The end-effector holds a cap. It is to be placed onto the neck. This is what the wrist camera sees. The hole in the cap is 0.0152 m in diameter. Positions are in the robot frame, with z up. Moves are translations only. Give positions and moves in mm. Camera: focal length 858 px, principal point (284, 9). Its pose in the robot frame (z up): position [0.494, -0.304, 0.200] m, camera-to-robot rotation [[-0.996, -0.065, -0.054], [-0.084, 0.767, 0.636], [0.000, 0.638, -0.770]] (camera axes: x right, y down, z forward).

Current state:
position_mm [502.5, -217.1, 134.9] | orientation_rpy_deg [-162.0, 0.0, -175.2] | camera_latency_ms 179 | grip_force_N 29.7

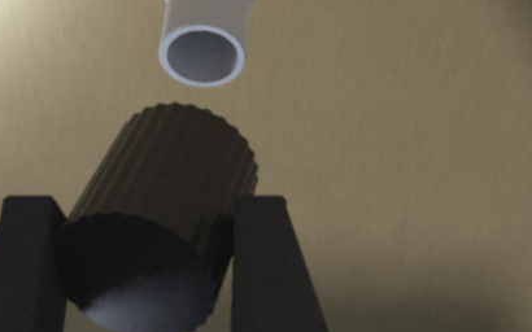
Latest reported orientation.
[-162.0, 0.0, -175.2]

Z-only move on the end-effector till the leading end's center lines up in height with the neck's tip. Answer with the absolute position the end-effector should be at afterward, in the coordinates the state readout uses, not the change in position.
[502.5, -217.1, 113.7]
